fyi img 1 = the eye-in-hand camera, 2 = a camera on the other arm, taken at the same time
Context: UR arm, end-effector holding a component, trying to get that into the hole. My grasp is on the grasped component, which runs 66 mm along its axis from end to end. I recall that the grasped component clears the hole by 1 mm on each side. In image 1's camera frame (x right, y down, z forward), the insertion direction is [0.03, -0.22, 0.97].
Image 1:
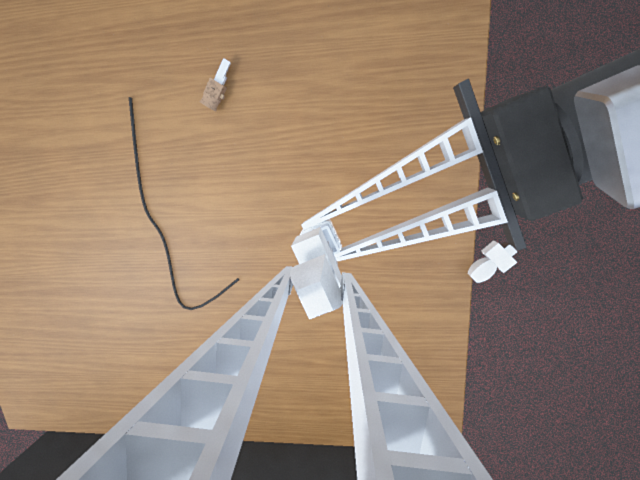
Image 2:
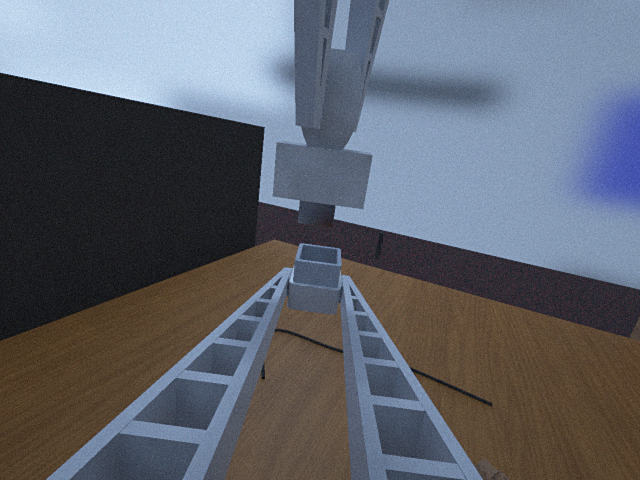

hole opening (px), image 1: (320, 245)
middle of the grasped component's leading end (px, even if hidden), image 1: (321, 255)
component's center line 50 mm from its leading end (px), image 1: (317, 286)
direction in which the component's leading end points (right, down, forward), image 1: [0.05, -0.23, 0.97]
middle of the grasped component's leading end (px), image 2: (316, 220)
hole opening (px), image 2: (319, 254)
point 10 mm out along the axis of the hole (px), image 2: (321, 233)
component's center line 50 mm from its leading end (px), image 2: (331, 98)
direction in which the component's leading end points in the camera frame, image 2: [-0.12, 0.93, 0.34]
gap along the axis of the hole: 1.6 cm
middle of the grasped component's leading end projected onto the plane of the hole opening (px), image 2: (312, 253)
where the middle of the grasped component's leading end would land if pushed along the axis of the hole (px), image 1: (322, 249)
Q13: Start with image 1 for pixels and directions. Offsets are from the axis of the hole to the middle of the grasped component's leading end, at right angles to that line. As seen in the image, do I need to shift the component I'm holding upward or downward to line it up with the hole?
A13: upward
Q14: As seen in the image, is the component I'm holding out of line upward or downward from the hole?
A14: downward
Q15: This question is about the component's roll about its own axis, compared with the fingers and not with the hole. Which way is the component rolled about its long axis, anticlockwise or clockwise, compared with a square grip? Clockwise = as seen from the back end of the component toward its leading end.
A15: anticlockwise
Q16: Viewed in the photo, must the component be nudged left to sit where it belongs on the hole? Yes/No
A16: Yes
